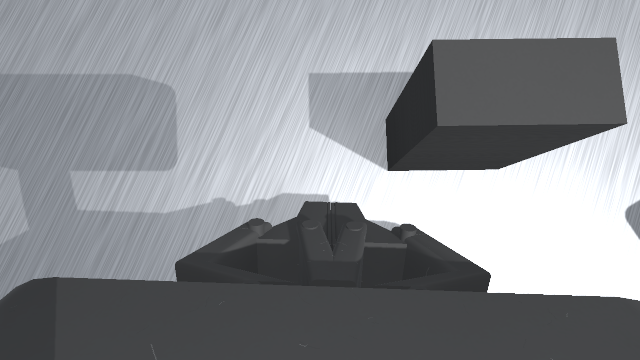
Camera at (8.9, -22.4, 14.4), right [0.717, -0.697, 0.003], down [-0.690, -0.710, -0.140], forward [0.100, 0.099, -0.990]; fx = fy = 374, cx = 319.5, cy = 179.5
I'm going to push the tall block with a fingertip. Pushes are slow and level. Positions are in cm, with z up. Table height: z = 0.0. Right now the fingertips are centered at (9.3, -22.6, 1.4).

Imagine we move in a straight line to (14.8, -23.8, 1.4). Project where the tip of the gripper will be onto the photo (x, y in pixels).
(464, 146)

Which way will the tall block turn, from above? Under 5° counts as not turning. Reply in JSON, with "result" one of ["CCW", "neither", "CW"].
{"result": "neither"}

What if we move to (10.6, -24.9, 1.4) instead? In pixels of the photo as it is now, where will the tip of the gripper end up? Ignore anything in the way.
(404, 252)

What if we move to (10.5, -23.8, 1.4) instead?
(379, 232)
